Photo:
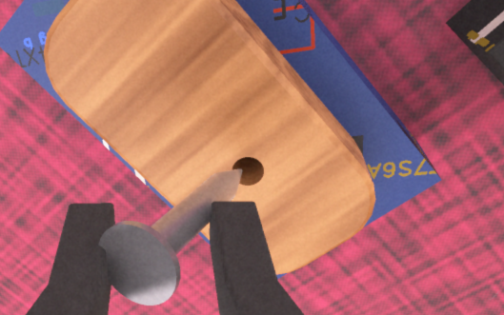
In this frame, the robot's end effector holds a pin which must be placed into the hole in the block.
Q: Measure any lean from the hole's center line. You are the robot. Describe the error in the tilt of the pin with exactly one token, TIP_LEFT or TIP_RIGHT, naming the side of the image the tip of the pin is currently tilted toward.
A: TIP_RIGHT
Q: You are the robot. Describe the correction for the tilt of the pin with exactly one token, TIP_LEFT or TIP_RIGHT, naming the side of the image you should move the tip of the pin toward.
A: TIP_LEFT
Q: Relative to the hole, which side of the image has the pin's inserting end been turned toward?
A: Right
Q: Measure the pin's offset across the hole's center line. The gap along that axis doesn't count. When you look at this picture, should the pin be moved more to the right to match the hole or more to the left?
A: right
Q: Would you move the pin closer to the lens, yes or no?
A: No
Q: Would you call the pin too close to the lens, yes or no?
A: Yes
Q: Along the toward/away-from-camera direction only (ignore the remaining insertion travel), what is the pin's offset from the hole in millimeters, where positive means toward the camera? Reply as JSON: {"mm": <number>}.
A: {"mm": 2}
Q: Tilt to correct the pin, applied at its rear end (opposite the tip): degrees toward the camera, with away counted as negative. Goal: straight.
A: -4°
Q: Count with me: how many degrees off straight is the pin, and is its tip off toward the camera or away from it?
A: 4 degrees, away from the camera.
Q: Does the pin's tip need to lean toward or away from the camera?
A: It needs to lean toward the camera.
